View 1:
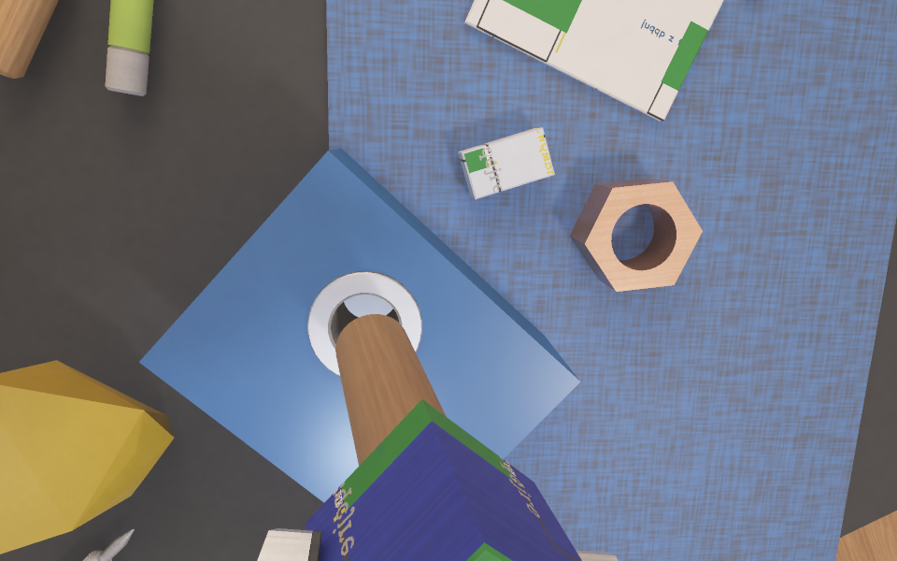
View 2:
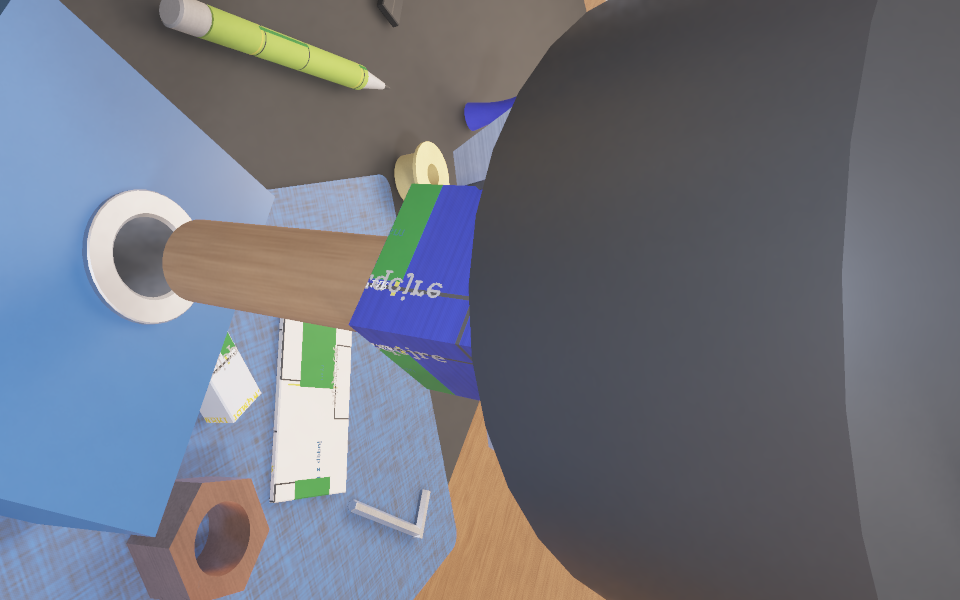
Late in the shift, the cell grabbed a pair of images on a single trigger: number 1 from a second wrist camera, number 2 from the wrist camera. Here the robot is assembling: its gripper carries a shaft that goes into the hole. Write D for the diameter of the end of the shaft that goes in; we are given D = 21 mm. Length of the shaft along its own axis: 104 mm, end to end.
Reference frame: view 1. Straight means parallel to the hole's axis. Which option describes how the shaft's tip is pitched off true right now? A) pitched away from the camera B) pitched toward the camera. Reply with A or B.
B
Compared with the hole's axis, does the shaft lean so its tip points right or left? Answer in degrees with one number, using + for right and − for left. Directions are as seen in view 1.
-10
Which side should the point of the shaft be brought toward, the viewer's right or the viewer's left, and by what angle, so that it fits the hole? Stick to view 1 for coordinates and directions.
The viewer's right, 10°
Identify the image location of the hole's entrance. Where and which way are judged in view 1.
x=365, y=328
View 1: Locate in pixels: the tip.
x=372, y=348
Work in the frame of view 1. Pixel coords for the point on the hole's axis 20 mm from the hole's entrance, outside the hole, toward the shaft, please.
x=362, y=349
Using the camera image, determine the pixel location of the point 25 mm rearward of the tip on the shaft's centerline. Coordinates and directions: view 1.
x=387, y=390
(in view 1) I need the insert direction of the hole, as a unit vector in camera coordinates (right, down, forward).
[-0.09, -0.22, 0.97]
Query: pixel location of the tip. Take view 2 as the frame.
x=199, y=261
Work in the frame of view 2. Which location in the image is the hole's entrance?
x=152, y=256
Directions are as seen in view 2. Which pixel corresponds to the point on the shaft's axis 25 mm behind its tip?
x=270, y=270
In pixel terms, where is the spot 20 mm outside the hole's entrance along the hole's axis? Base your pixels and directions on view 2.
x=207, y=248
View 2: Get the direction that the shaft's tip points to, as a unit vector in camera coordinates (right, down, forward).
[-0.86, -0.12, 0.49]
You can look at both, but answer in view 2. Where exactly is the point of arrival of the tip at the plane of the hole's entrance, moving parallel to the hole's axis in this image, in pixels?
x=153, y=267
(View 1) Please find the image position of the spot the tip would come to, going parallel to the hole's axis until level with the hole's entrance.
x=374, y=330
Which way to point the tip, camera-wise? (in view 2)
Toward the camera.
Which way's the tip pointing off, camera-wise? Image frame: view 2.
Away from the camera.
